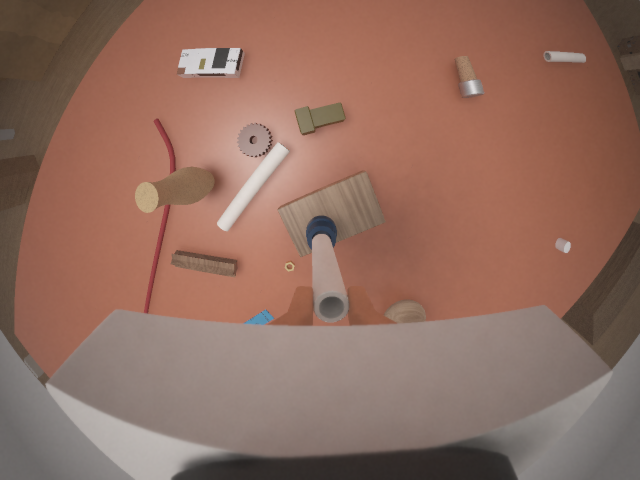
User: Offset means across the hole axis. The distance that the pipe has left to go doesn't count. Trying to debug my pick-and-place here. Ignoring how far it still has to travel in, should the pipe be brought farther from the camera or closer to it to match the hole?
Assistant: Farther
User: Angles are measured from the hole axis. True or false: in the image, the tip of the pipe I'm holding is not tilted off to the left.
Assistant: False
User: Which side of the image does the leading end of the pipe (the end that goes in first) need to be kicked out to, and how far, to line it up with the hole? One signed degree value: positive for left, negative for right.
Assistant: -2°
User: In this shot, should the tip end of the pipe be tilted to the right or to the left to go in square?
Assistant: It should be tilted to the right.
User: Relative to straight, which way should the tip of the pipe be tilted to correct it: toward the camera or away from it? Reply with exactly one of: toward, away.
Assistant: toward
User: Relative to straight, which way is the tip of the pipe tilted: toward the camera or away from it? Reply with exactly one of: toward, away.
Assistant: away
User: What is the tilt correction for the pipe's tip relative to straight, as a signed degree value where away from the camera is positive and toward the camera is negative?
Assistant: -3°
